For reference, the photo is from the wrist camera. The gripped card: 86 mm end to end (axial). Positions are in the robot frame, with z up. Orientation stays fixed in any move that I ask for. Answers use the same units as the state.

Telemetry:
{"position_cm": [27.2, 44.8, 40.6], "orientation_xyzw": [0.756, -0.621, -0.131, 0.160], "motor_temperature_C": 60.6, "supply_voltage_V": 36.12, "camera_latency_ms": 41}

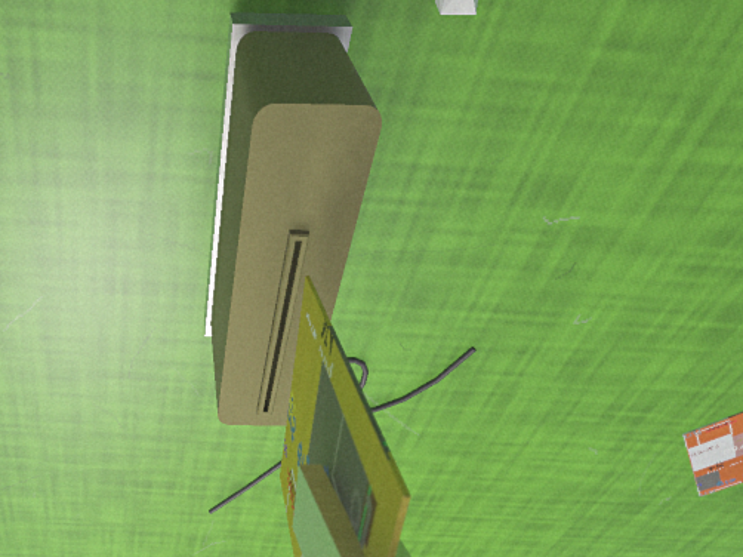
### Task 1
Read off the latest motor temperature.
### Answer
60.6 C

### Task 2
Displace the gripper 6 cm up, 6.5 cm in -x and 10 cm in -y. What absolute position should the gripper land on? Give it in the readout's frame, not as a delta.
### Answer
[20.7, 34.8, 46.6]
